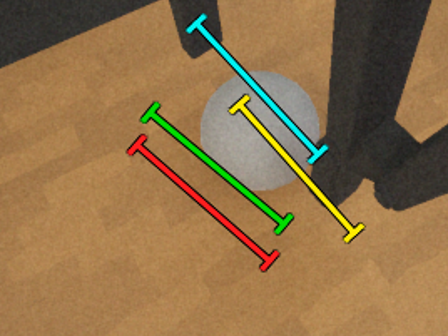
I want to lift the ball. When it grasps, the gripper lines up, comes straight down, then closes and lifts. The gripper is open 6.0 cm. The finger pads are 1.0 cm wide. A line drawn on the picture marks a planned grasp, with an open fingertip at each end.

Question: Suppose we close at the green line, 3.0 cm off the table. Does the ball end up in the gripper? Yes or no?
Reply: No
